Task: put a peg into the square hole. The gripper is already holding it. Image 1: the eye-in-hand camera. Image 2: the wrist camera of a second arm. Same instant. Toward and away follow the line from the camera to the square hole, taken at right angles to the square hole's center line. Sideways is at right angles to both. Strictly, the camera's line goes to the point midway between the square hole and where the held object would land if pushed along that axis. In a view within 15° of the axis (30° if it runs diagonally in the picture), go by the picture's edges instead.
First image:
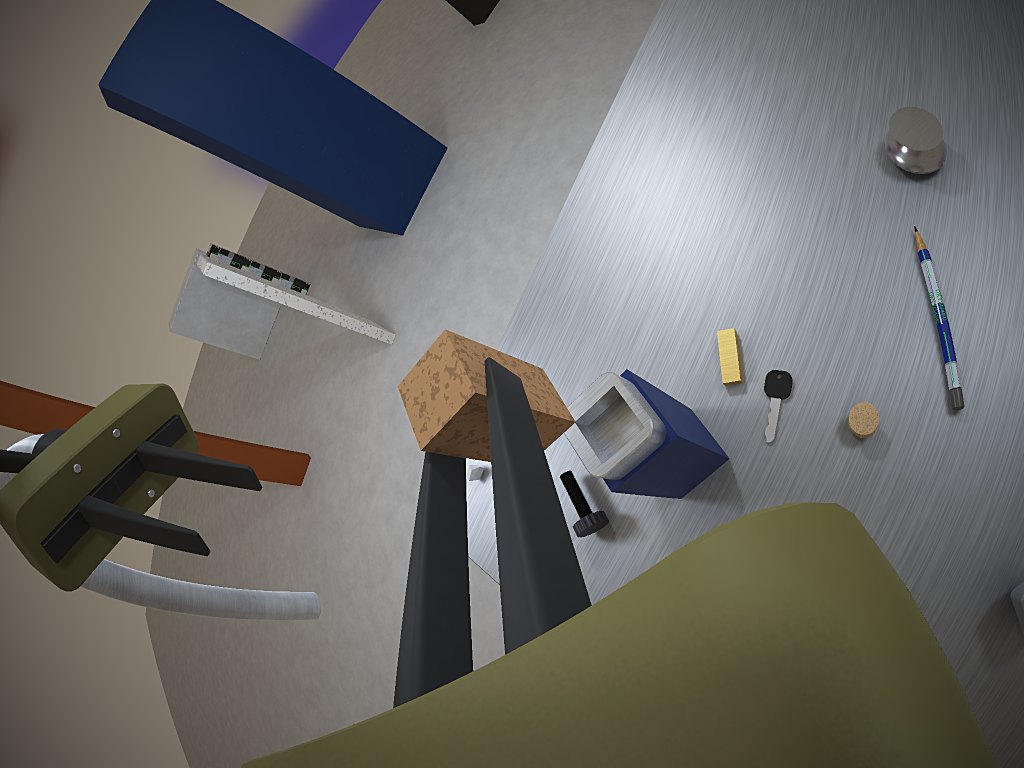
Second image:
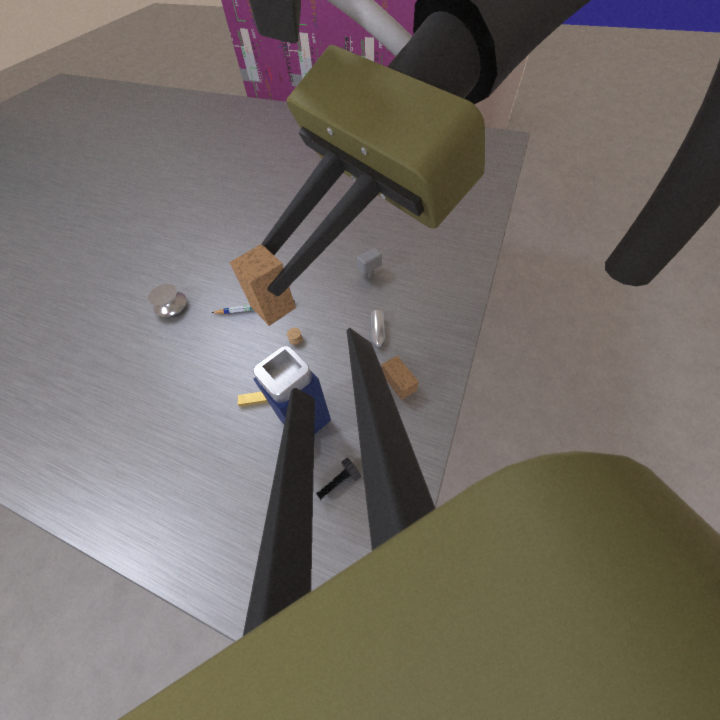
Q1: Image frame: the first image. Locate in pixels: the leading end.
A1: [534, 417]

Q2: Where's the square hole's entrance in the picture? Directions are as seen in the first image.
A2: [608, 424]

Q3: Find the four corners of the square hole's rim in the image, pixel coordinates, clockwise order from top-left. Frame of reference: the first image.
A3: [574, 422], [613, 385], [644, 427], [602, 464]

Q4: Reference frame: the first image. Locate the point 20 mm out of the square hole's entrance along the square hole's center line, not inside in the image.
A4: [589, 418]

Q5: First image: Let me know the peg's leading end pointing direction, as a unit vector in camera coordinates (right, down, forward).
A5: [0.65, 0.22, 0.73]

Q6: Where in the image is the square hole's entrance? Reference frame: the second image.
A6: [281, 366]

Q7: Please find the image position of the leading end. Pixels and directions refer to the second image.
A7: [273, 307]

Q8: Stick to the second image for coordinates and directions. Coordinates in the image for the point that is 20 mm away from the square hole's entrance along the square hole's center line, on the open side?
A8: [277, 355]

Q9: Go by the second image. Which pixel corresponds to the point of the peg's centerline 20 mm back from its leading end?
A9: [267, 291]

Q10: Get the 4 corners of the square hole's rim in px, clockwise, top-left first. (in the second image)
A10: [261, 366], [285, 349], [302, 366], [278, 384]

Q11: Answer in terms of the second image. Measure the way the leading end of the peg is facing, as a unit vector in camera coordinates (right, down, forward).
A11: [0.03, 0.50, 0.86]

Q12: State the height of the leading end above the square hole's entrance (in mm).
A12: 78.0 mm

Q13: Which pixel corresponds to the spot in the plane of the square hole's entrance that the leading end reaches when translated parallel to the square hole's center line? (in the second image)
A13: [292, 357]

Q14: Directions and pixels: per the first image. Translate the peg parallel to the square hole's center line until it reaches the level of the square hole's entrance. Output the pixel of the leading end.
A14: [624, 445]

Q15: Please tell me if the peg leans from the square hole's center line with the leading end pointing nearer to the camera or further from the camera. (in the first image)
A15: nearer

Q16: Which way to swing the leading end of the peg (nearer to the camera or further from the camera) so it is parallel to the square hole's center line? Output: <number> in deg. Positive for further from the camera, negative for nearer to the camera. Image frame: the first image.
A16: 2

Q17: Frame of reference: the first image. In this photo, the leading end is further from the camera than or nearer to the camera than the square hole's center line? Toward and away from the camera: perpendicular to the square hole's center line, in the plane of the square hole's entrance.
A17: nearer

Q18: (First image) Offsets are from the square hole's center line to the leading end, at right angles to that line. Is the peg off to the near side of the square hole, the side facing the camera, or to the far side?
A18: near

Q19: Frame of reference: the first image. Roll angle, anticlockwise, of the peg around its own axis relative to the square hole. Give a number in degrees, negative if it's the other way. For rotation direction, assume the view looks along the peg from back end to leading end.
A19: -1

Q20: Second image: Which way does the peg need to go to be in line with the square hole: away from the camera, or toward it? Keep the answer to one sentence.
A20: It needs to go toward the camera.

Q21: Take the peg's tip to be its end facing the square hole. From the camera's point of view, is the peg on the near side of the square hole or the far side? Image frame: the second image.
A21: The far side.
